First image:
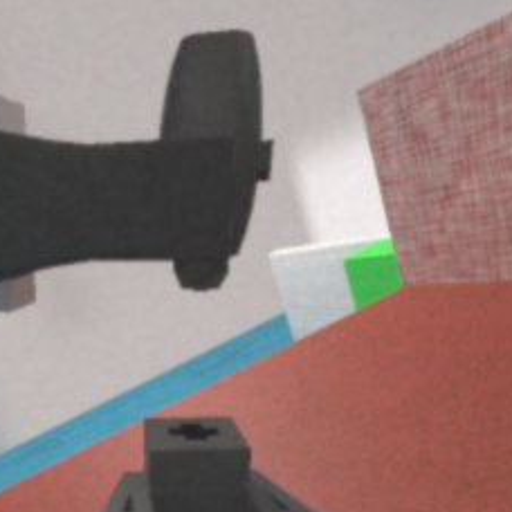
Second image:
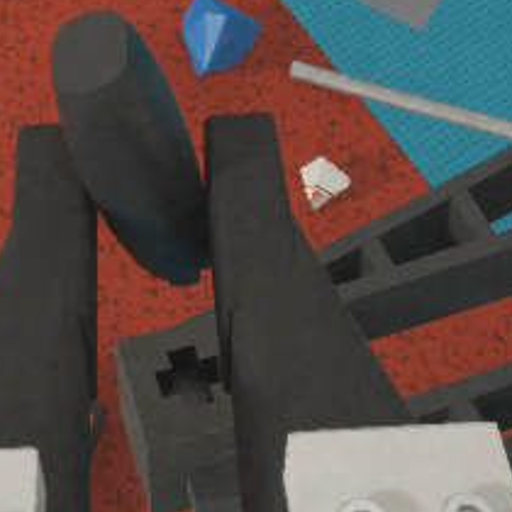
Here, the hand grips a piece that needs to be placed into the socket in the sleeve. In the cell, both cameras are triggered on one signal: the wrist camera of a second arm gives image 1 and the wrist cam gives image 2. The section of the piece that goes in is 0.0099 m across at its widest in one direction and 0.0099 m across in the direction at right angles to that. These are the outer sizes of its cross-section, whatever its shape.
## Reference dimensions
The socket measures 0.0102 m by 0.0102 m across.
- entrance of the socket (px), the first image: [193, 431]
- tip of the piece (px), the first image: [199, 288]
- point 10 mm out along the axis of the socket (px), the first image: [195, 383]
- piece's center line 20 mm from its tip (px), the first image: [207, 174]
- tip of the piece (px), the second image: [188, 264]
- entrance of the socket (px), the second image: [190, 376]
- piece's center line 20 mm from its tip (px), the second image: [145, 171]
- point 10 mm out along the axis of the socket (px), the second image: [189, 339]
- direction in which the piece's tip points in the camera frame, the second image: [0.29, 0.72, 0.63]
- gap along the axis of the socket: 28.1 mm
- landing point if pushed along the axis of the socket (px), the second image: [190, 376]
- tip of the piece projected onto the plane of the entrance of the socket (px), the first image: [193, 431]

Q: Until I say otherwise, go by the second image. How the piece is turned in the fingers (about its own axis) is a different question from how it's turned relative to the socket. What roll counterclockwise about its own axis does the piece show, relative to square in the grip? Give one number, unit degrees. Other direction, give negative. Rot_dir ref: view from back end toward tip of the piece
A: 0

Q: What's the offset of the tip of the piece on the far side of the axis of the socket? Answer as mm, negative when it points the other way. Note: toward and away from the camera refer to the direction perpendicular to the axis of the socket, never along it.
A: 0.0

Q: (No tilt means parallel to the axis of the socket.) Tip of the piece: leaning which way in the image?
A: Right

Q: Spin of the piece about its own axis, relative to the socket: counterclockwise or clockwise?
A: clockwise

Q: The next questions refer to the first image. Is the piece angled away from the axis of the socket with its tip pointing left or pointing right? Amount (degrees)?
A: 1° left

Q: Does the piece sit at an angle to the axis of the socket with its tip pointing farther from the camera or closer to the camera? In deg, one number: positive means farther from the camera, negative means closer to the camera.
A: -15

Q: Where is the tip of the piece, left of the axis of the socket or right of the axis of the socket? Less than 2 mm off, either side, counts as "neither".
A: neither
